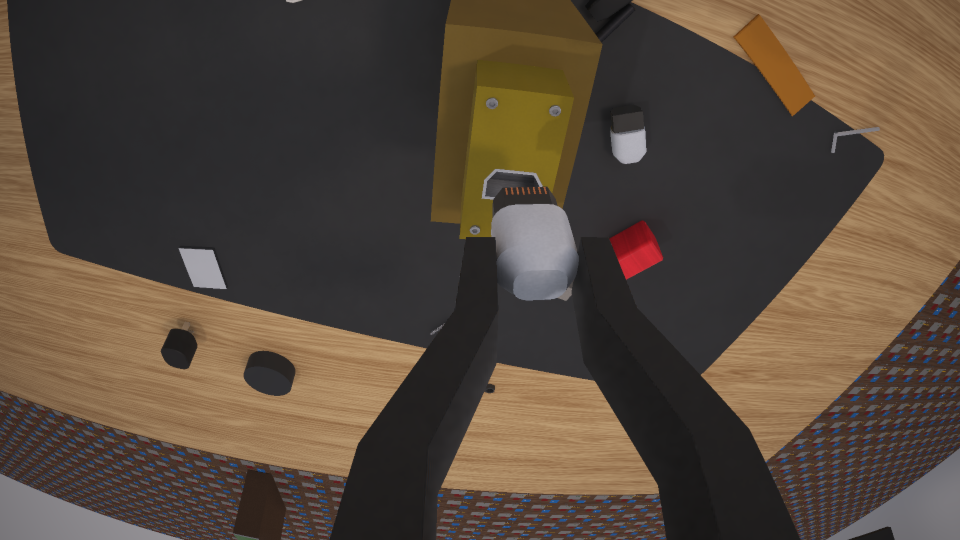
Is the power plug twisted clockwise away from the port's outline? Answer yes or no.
No
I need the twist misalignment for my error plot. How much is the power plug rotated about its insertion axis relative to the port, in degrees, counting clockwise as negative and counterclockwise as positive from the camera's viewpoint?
6°
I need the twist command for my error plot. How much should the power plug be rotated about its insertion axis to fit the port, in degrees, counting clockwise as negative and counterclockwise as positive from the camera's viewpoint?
-6°
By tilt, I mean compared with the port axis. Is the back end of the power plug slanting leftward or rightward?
It slants rightward.
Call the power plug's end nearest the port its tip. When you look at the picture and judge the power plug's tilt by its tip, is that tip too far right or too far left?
The tip is too far left.
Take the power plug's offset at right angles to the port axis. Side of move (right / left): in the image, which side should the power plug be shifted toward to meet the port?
Left
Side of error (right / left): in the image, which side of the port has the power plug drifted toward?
Right
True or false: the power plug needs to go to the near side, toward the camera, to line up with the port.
False
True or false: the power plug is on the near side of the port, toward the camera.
True
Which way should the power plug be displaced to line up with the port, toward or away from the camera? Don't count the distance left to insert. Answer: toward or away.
away
